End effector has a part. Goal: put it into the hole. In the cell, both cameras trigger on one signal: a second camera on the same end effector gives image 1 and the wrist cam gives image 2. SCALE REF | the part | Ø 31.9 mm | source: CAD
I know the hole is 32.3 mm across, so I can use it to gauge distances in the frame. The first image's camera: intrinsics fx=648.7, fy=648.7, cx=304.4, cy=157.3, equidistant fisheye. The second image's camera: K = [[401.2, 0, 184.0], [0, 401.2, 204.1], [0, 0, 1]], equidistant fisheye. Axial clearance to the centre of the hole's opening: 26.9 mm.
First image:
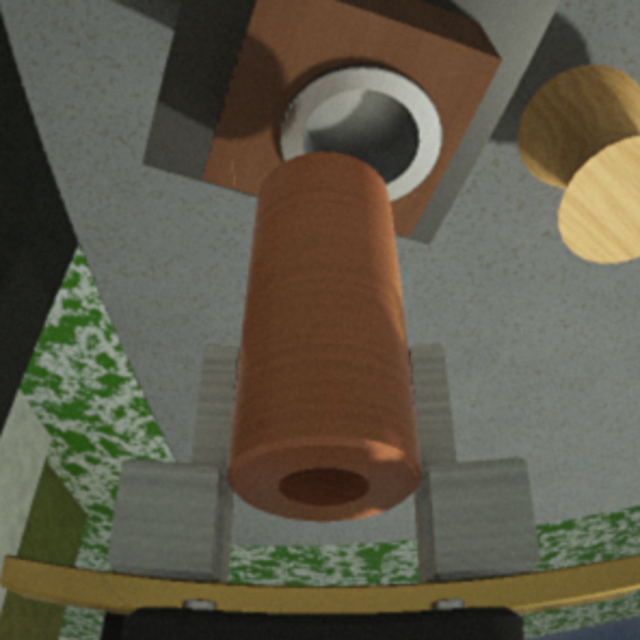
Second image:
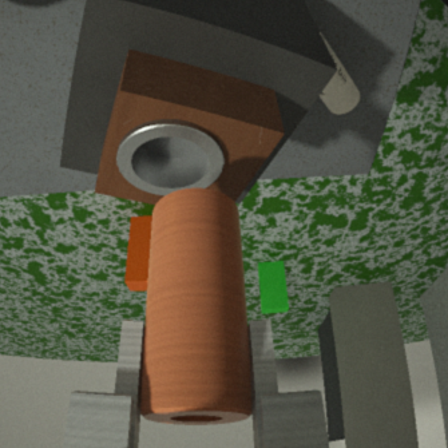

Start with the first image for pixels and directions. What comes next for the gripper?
Tilt the part's tail end 3 degrees nearer to the camera, pivoting on its tip. Shift the part 11 mm to the right and 1 mm nearer to the camera. Then guide it straight in.
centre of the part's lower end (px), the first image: x=323, y=206
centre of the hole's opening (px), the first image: x=361, y=142
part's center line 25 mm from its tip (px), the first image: x=323, y=282
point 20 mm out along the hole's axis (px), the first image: x=365, y=184
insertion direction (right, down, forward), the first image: [0.02, -0.54, 0.84]
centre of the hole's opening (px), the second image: x=170, y=164
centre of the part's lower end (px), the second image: x=195, y=216
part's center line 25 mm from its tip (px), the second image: x=196, y=276
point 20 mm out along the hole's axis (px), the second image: x=168, y=203
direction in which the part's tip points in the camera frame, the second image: [0.01, -0.78, 0.62]
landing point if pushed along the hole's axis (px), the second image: x=195, y=161
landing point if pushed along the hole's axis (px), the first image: x=323, y=147
